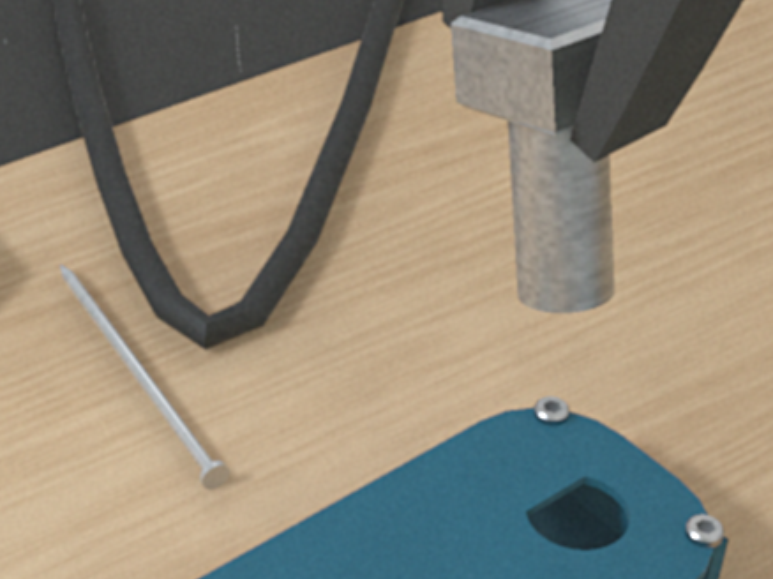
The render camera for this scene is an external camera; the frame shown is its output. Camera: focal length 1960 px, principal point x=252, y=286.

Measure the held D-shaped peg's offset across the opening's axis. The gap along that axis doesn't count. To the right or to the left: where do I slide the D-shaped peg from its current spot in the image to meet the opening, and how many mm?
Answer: To the right, 6.6 mm
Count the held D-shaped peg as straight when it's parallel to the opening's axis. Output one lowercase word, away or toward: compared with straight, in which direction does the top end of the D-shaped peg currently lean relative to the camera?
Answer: away
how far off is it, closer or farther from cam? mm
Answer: farther, 14.7 mm
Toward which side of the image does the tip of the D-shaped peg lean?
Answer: Right
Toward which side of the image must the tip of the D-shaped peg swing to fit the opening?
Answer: Left
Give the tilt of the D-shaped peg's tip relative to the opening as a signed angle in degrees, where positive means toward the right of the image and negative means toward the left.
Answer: +10°
